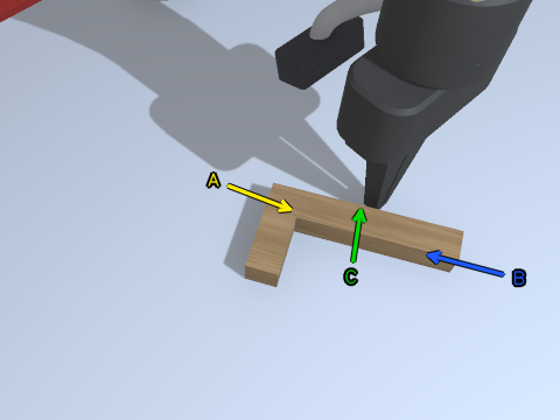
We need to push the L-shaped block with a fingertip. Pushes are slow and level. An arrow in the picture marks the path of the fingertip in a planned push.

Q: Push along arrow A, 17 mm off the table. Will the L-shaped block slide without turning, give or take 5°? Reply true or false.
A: true
